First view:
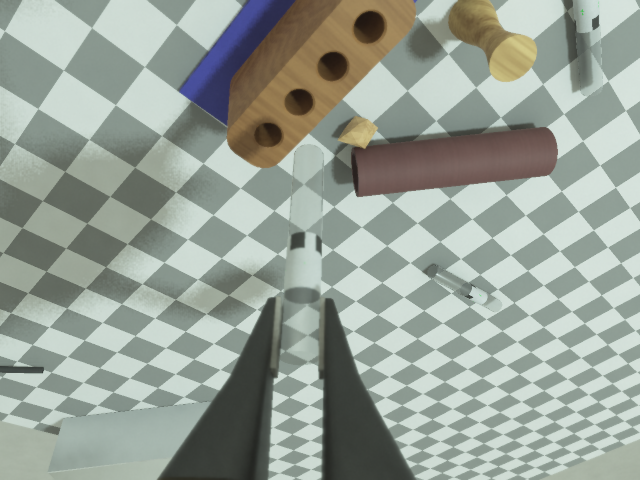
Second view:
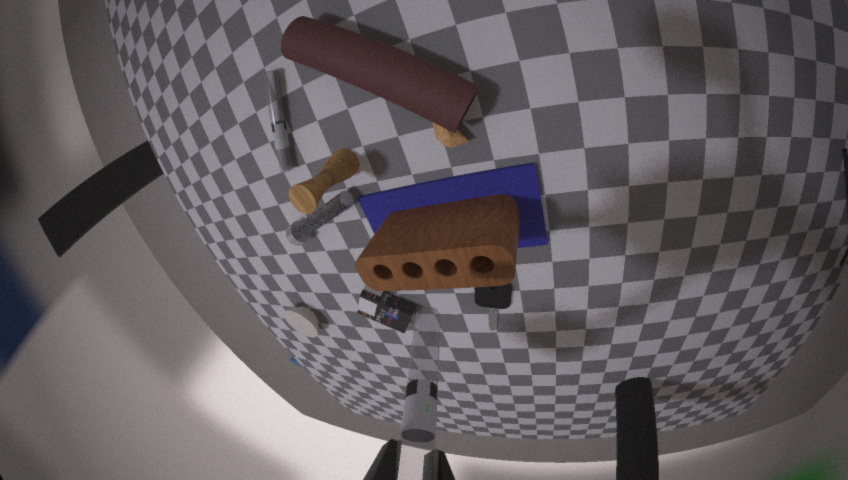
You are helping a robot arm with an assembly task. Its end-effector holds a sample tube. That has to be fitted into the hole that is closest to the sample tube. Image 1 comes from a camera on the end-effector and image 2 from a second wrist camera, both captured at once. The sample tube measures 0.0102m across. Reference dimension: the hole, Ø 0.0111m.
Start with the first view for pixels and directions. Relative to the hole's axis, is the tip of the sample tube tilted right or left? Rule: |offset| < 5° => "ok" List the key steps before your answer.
Tip at (309, 153)
50 mm back along its center line: (302, 284)
If it were straight, that would be at (326, 257)
The difference has a component of 29.3 px left
At about 3.71 px/mm, that's 29.3 / 3.71 = 7.9 mm
Its back end leans asin(7.9 / 50) = 9° that way, so its tip points right
Answer: Right
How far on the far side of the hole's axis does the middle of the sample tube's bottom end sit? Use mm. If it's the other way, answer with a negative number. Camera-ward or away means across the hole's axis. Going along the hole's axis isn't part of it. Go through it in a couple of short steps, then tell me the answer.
The first view: tip at (309, 153), hole at (298, 103)
The second view: tip at (428, 314), hole at (445, 268)
Let g be the gap along the axis, d the offset away from the first view's camera, and s the offset to the right in the first view
s ≈ 0.6 mm
In the first view it looks 16.7 mm out along the axis: 0.45 g + 0.89 d = 16.7
In the second view it looks 20.3 mm out along the axis: 0.7 g - 0.71 d - 0.09 s = 20.3
Solving: g = 31.8 mm, d = 2.7 mm
Answer: 2.7
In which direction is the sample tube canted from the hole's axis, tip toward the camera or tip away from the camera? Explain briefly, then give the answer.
Tip at (309, 153)
50 mm back along its center line: (302, 284)
If it were straight, that would be at (326, 257)
The difference has a component of 27.1 px away from the camera
At about 2.56 px/mm, that's 27.1 / 2.56 = 10.6 mm
Its back end leans asin(10.6 / 50) = 12° that way, so its tip points toward the camera
Answer: Toward
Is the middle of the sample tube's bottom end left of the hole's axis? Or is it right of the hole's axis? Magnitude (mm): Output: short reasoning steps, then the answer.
Tip at (309, 153), hole at (298, 103)
Gap along the axis ≈ 31.6 mm
Pushed straight in, it lands at (301, 109)
Its miss has a component of 1.4 px right
Scale that way ≈ 2.61 px/mm
Offset = 1.4 / 2.61 = 0.5 mm
Answer: Right, 0.5 mm
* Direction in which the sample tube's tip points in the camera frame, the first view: [0.02, -0.83, 0.56]
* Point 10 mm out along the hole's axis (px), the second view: (440, 283)
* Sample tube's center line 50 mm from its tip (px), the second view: (418, 425)
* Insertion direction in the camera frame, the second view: [0.27, -0.58, 0.77]
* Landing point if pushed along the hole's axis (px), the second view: (446, 264)
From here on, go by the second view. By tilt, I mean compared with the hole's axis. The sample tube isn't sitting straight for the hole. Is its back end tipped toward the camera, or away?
Toward
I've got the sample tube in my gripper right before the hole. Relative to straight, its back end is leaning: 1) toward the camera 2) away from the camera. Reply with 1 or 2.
1
